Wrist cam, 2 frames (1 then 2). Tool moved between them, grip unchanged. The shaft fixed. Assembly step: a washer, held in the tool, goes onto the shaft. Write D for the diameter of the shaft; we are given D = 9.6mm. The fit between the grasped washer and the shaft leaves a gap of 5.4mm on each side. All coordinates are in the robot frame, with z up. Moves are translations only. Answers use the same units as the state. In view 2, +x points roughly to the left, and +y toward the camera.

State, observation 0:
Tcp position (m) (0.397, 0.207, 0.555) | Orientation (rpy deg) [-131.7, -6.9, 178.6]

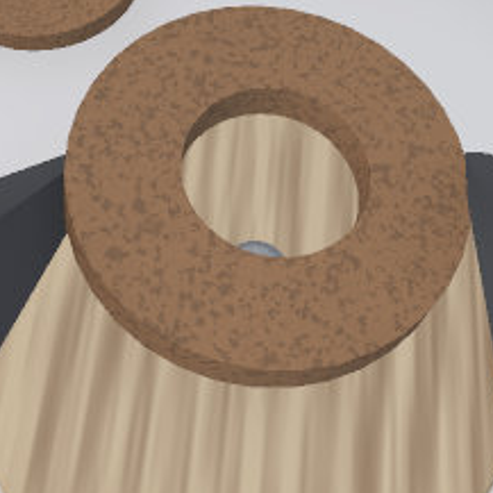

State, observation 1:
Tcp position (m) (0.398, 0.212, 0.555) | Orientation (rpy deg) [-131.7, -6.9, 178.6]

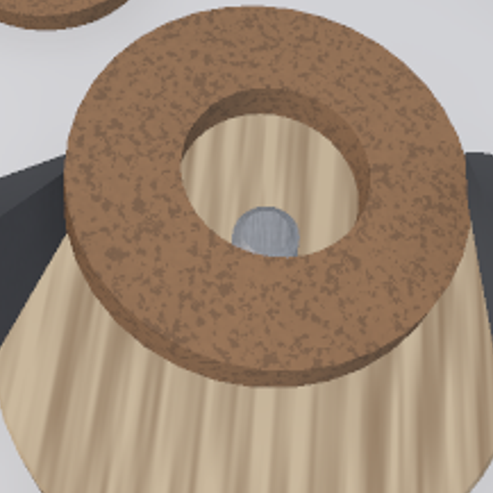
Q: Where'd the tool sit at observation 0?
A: (0.397, 0.207, 0.555)

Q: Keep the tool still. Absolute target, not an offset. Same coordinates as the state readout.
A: (0.398, 0.212, 0.555)

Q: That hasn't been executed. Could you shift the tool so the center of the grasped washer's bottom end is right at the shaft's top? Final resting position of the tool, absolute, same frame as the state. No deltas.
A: (0.398, 0.201, 0.523)
